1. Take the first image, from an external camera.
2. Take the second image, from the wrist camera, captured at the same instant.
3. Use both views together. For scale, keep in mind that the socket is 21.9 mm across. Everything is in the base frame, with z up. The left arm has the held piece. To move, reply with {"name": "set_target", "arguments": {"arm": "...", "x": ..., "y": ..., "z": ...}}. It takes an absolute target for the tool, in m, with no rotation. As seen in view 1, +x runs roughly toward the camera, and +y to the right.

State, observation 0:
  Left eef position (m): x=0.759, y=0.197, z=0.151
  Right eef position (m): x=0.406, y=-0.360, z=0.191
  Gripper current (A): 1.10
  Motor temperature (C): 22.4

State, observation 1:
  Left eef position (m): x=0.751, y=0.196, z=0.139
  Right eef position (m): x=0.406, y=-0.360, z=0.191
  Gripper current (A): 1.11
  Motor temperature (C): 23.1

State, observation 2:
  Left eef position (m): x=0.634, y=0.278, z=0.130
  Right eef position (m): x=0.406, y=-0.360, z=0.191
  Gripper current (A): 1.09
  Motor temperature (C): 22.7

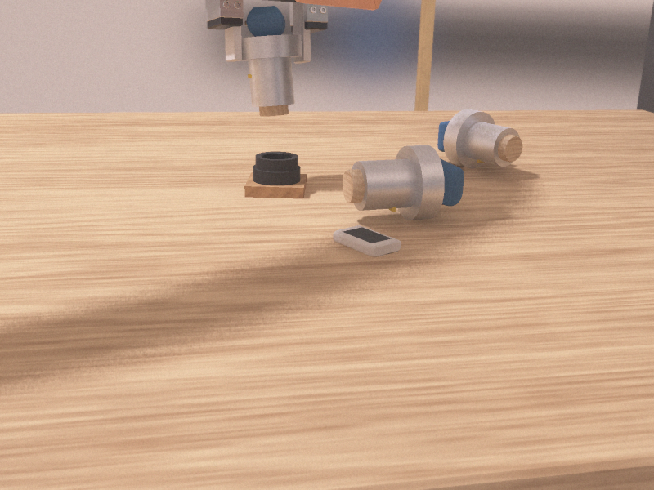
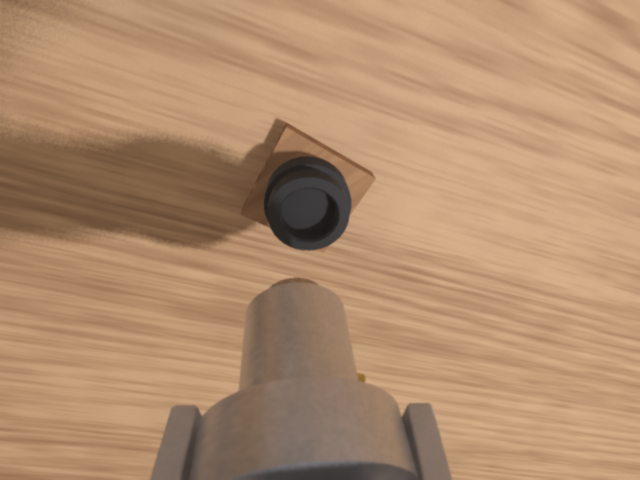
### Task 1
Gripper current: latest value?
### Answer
1.09 A
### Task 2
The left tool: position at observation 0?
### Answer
x=0.759, y=0.197, z=0.151
